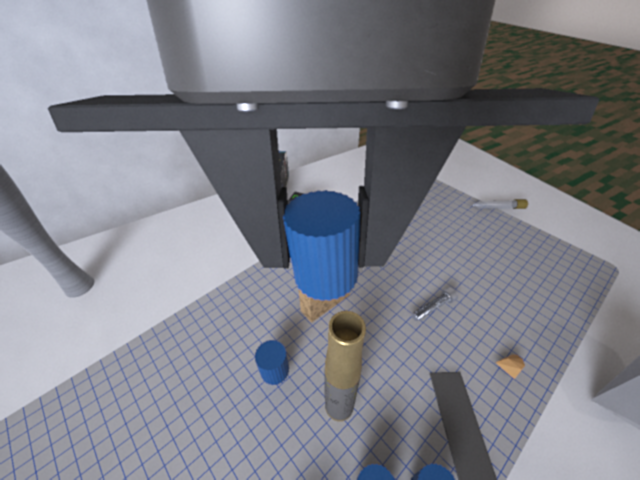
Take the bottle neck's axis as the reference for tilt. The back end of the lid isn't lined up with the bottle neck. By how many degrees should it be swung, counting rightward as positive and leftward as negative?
+3°
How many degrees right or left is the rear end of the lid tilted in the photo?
3° left.
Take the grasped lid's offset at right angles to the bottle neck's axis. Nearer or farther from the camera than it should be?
nearer
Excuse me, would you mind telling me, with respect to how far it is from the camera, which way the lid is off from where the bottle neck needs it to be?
Too near the camera
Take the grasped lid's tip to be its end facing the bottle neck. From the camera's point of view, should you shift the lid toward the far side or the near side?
The far side
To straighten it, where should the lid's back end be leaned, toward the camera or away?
It should be leaned toward the camera.
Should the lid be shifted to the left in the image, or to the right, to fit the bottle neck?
It should be shifted to the right.
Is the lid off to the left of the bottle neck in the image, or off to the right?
It's off to the left.
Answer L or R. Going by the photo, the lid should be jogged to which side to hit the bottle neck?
R
